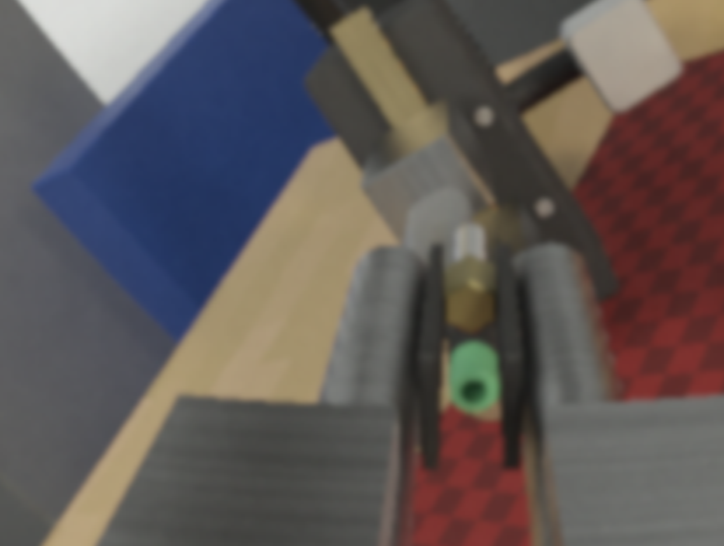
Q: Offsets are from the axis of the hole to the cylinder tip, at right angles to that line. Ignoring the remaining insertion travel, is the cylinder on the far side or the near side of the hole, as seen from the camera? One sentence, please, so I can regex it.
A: It is on the near side.
